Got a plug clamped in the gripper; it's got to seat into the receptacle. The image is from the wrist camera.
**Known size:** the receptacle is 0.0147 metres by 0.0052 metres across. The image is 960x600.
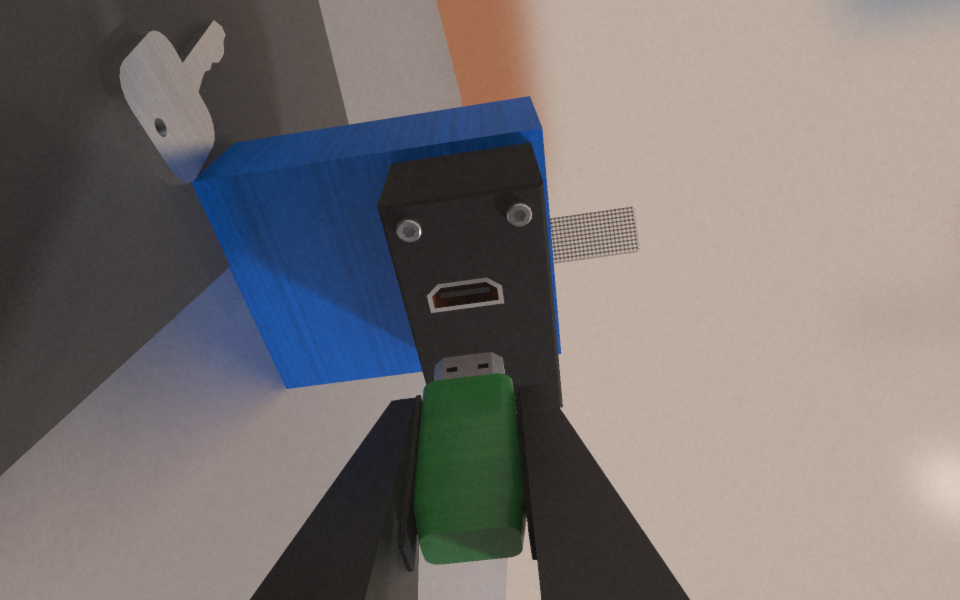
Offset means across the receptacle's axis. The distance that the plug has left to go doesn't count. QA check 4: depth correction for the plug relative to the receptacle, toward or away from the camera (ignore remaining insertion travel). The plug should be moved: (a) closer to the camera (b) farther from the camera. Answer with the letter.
a
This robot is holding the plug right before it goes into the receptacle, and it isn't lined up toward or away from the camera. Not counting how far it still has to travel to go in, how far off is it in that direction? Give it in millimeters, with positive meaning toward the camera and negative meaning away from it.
-6.4 mm
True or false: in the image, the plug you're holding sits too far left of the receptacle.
False
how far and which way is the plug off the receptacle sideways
0.9 mm right
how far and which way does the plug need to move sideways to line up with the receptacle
0.9 mm left
